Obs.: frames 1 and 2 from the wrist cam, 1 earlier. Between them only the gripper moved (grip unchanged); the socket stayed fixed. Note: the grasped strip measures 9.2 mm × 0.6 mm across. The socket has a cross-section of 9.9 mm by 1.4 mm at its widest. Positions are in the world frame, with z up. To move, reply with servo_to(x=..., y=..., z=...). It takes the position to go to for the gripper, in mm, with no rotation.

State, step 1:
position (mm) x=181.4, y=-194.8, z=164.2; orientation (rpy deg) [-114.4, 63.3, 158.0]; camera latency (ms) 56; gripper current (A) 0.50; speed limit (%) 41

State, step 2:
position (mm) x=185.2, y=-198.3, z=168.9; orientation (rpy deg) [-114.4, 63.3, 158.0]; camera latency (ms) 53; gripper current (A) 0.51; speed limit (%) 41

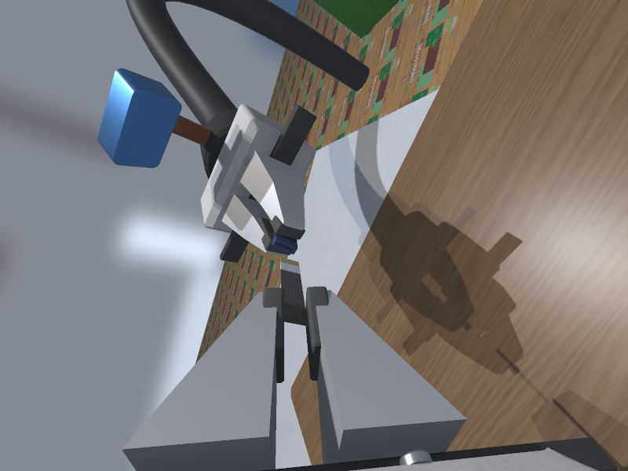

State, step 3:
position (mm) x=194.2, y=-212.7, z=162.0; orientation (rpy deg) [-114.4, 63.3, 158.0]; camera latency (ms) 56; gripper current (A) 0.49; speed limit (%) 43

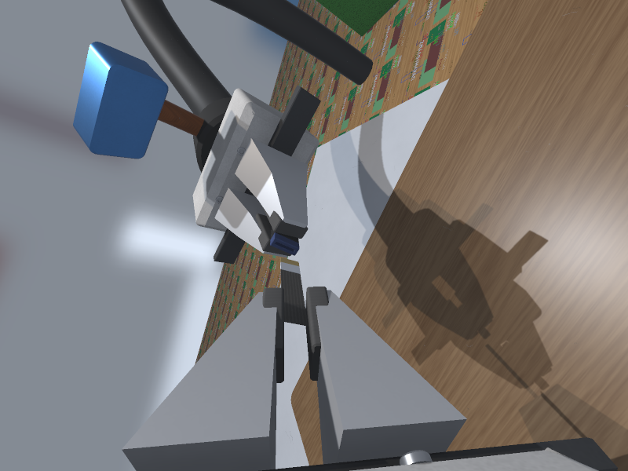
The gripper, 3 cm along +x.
servo_to(x=224.2, y=-212.7, z=162.0)
